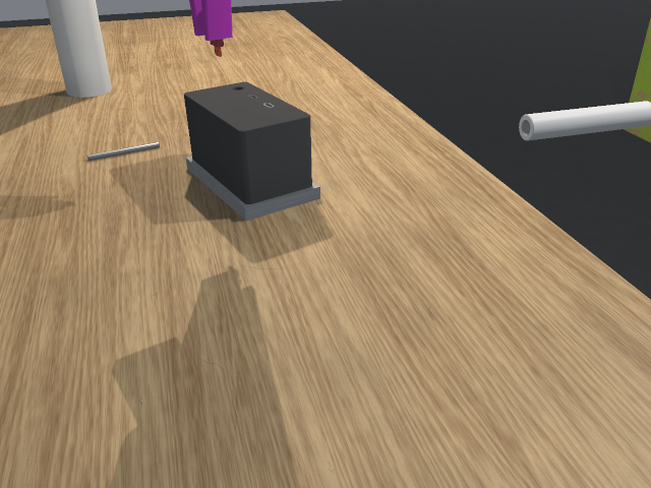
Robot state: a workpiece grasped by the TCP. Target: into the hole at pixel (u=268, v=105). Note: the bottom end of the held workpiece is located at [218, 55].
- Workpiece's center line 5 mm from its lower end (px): [217, 48]
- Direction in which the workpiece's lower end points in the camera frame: [0.05, 0.85, 0.53]
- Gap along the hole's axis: 42.2 mm
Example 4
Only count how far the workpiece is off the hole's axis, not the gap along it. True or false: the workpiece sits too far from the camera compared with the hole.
False
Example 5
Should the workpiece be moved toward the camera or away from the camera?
away from the camera
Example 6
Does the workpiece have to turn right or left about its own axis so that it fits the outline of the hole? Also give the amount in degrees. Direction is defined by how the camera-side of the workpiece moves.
Can't tell exactly from this view: somewhere between 22.0° left and 18.0° right. I'd look again from closer, or from another side.
